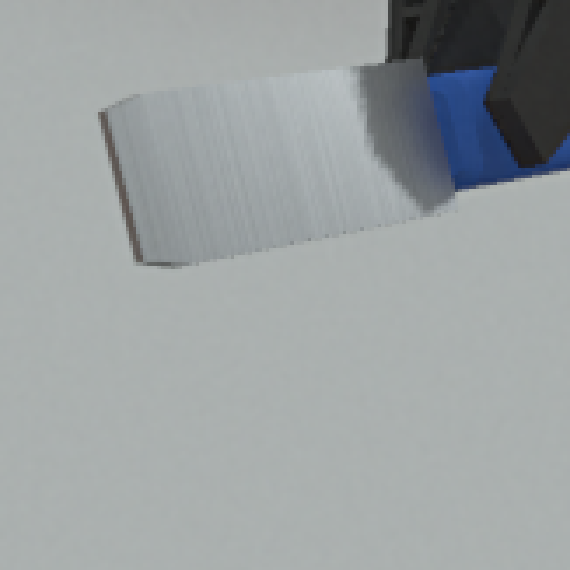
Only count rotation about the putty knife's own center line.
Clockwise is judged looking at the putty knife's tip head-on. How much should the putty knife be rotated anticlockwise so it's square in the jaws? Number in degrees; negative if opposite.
-4

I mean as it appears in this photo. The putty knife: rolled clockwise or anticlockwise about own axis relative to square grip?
anticlockwise

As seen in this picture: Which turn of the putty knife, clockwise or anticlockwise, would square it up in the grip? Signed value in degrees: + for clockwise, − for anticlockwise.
4

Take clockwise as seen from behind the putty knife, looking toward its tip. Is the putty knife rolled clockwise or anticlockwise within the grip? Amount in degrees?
clockwise, 4 degrees
